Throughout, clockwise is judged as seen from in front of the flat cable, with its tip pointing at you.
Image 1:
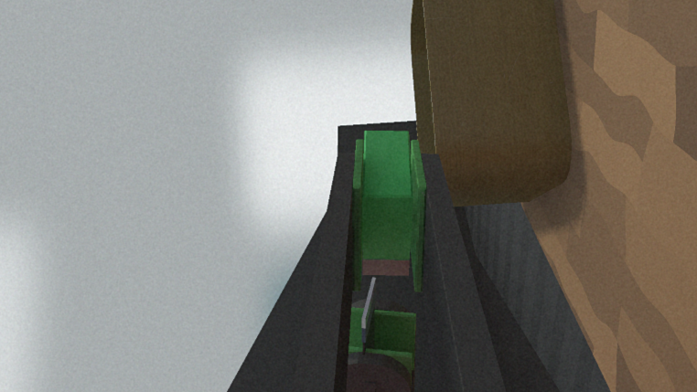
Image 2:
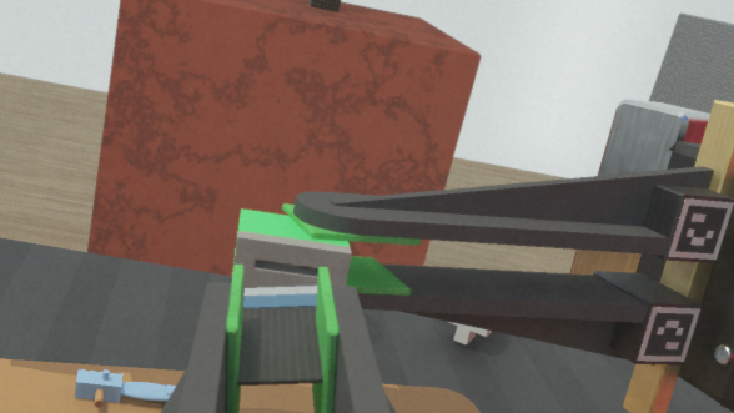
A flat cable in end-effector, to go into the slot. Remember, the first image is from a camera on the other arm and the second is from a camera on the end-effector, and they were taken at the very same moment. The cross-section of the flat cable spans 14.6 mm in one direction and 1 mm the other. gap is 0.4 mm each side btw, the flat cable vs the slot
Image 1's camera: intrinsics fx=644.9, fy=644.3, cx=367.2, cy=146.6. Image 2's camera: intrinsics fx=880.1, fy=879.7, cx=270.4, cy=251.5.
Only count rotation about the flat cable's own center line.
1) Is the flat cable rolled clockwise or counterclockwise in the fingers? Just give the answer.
clockwise
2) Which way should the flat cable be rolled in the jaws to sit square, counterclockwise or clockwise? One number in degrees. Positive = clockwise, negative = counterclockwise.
-4
